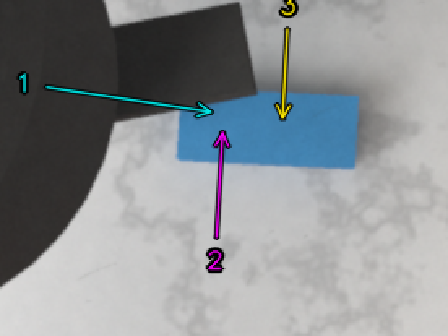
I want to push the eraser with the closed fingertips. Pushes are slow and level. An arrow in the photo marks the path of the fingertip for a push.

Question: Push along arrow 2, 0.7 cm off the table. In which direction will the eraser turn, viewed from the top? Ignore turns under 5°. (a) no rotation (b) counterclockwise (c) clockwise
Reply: c
